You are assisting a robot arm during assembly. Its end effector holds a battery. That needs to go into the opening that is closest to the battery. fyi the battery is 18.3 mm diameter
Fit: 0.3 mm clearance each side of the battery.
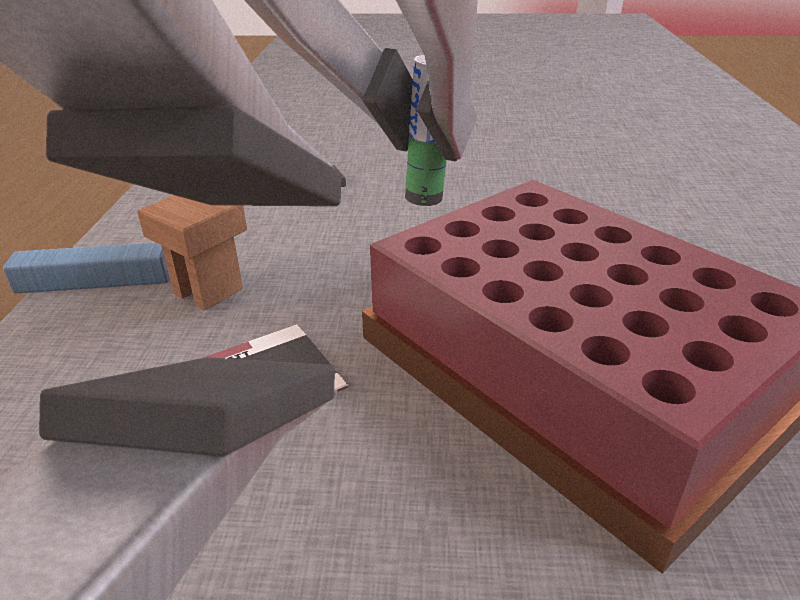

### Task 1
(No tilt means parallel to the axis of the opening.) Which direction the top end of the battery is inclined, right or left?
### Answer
It is inclined to the right.
